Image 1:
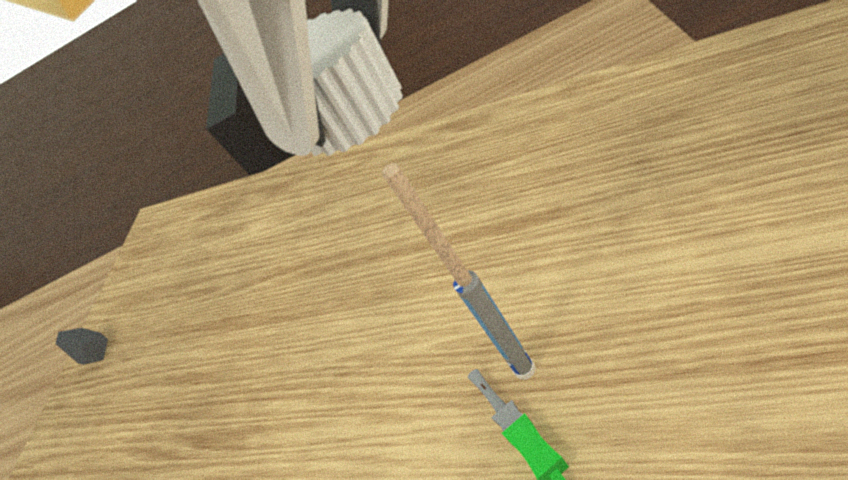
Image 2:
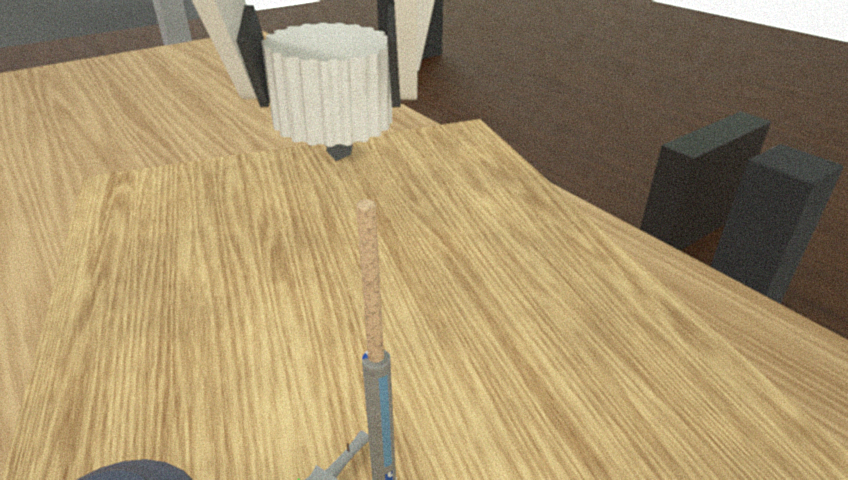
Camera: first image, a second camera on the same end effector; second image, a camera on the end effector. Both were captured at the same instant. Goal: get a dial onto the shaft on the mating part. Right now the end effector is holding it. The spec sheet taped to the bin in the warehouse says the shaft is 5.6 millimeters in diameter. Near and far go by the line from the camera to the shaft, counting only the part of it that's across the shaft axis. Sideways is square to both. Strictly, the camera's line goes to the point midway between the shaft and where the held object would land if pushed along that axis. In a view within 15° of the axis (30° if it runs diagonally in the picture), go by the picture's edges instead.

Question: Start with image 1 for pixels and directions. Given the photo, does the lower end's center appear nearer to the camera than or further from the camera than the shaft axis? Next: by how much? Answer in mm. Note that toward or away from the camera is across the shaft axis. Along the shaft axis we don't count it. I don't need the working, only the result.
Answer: 8.3 mm nearer
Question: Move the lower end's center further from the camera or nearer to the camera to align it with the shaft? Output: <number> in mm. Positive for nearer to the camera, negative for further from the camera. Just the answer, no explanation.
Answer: -8.3
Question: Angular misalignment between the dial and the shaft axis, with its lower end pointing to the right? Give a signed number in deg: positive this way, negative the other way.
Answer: -2
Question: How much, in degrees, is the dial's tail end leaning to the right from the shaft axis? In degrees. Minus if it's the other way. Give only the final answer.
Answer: 2
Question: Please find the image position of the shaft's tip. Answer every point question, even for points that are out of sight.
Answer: x=389, y=169
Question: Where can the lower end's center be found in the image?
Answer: x=348, y=113
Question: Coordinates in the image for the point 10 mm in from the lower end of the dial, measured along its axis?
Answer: x=328, y=81
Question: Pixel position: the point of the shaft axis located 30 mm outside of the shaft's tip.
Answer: x=337, y=91
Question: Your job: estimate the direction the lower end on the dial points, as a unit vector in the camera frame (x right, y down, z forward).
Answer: [0.38, 0.61, 0.70]
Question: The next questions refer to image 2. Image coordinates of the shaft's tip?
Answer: x=365, y=203
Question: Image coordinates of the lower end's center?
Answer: x=333, y=120
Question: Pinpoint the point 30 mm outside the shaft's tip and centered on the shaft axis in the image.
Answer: x=358, y=102
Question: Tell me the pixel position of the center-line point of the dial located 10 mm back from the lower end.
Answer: x=330, y=80
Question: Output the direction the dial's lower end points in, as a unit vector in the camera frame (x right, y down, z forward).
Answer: [-0.03, 0.81, 0.58]
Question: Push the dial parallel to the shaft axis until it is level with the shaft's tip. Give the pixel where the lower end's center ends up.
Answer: x=342, y=214
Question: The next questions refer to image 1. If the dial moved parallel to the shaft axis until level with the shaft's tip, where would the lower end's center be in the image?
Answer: x=397, y=185
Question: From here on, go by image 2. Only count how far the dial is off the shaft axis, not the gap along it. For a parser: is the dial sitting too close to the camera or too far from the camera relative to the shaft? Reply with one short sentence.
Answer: It is too close to the camera.
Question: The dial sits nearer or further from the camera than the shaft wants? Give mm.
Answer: Nearer, 4.9 mm.
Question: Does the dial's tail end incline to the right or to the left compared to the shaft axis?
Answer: Right
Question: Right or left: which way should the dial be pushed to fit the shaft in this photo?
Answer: It should be pushed to the right.
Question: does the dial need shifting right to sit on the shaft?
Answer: yes
